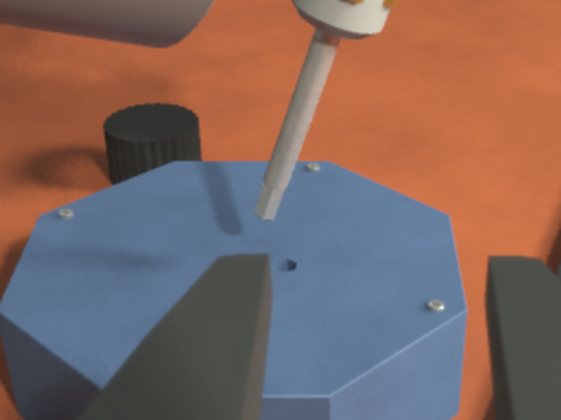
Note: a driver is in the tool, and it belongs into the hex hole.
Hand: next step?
Tilt the driver's back end 19° left, pivoting on its tip. Turn it 2° clockwise, as seen from its back end. Shift the driver 0.0053 m right and 0.0017 m to the far side. Then slide it straight in.
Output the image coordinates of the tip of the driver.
(263, 214)
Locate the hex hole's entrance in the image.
(285, 265)
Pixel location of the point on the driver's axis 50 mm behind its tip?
(325, 40)
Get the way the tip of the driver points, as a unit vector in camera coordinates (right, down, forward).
[-0.34, 0.78, 0.53]
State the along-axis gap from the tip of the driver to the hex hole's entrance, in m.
0.0170 m
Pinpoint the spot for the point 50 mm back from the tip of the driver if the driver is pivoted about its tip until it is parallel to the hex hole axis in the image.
(255, 29)
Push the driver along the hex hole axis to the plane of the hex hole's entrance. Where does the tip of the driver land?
(266, 269)
